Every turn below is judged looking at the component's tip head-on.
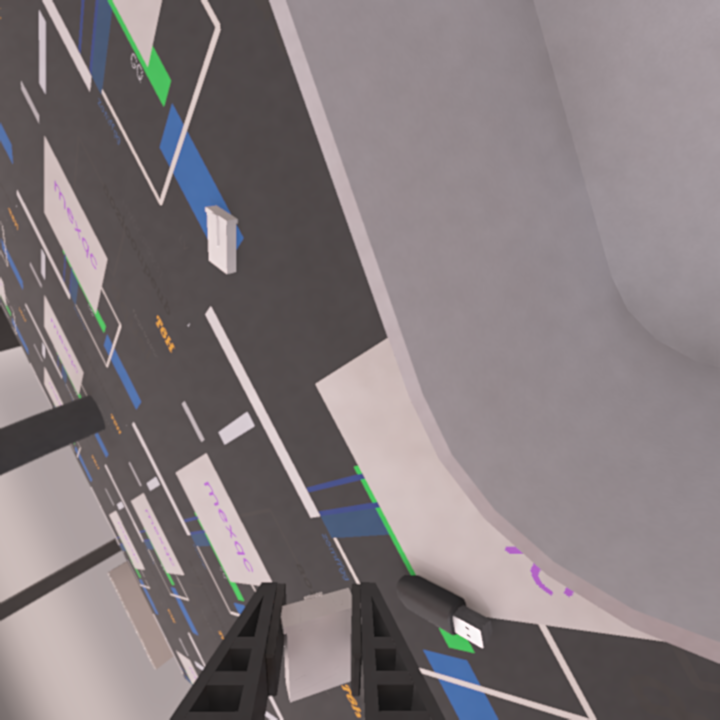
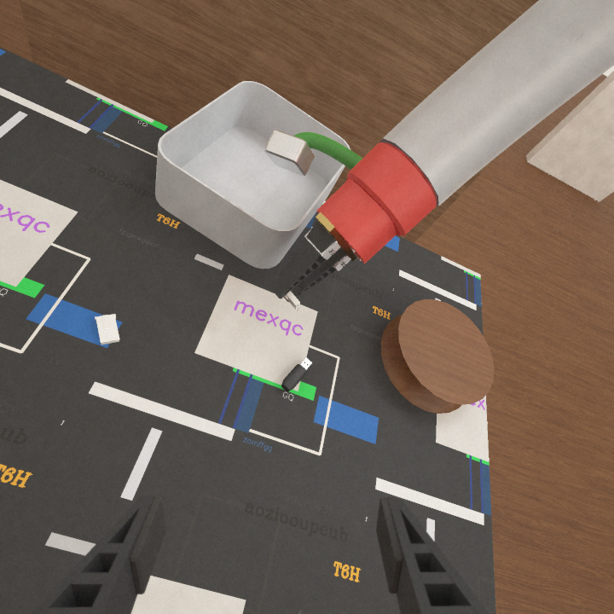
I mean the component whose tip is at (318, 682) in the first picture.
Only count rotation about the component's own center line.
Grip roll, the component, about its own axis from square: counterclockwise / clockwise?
Clockwise
